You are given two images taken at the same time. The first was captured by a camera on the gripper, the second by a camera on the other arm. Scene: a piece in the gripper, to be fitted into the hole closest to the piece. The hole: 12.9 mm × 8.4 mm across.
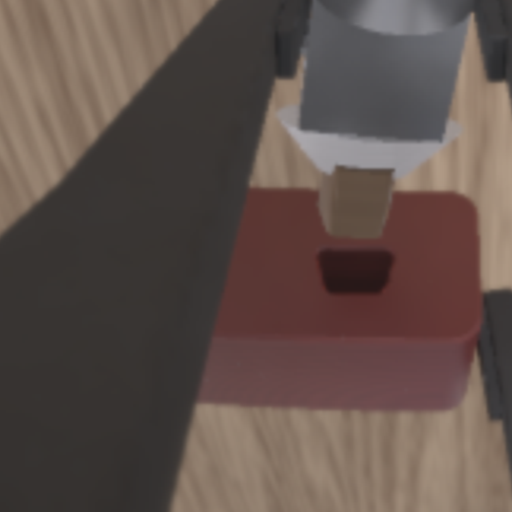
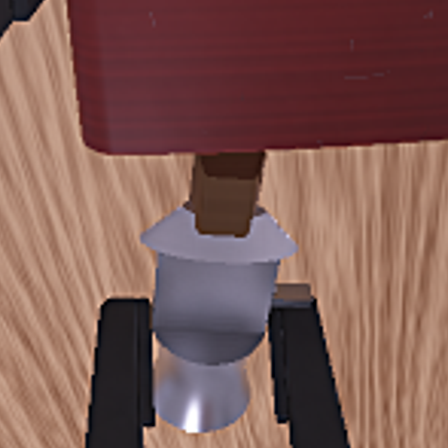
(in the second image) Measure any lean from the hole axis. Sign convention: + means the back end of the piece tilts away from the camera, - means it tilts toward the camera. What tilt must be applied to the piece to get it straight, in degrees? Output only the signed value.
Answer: -13.3

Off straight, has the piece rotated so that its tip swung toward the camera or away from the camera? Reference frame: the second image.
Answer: Toward the camera

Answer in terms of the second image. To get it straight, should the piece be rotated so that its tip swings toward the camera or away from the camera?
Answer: Away from the camera

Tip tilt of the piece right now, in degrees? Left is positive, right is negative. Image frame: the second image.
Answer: -7.3°

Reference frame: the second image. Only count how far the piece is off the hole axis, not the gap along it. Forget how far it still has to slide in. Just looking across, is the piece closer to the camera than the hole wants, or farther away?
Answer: farther away
